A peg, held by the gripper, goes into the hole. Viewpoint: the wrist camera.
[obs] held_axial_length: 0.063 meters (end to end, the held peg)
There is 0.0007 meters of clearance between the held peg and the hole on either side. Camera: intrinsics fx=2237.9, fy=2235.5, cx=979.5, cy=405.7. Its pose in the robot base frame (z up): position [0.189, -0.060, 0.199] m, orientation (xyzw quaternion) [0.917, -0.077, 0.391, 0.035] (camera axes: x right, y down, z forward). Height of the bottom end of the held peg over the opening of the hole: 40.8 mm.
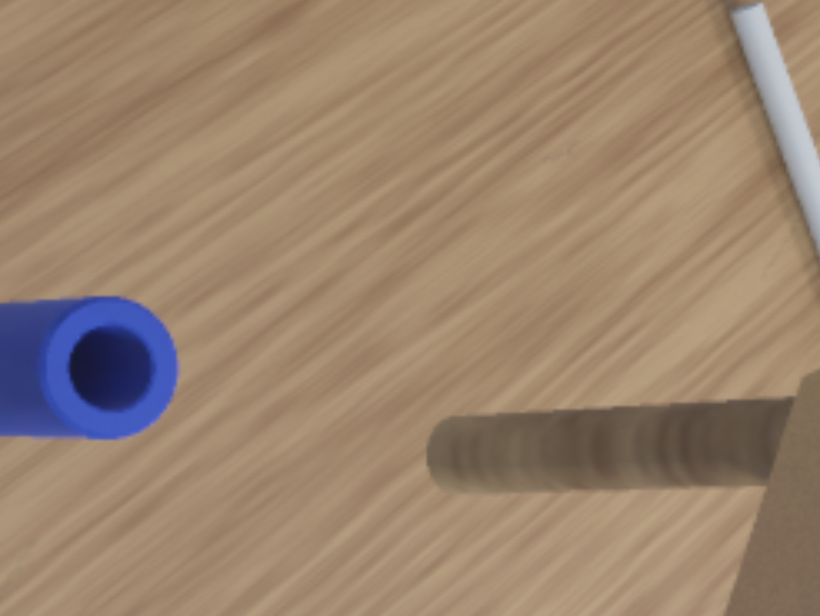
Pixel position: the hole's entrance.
x=112, y=367

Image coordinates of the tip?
x=450, y=455

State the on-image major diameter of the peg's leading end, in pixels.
59

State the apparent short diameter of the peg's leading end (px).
45

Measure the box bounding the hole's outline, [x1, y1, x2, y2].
[70, 325, 153, 410]

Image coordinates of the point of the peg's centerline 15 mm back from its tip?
x=617, y=448

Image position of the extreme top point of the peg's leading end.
x=449, y=426

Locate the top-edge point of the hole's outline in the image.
x=112, y=324

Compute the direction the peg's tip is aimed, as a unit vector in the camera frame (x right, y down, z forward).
[-0.82, 0.04, 0.58]

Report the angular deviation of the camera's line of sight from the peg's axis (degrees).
41.5

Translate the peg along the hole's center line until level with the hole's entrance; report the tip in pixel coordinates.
x=156, y=445

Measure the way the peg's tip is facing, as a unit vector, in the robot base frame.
[-0.16, -0.02, -0.99]

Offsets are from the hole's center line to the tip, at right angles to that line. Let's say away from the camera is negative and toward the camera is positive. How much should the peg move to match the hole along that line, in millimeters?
+4 mm

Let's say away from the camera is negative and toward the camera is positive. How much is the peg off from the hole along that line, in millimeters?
-4 mm

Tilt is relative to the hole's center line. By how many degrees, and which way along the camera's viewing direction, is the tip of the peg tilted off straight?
8.6° toward the camera

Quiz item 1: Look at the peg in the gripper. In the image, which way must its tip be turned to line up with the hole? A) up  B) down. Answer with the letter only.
A

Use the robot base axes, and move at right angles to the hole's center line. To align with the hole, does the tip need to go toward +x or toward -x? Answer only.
-x

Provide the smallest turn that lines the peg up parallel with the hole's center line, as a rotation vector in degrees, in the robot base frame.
[1, -9, 0]
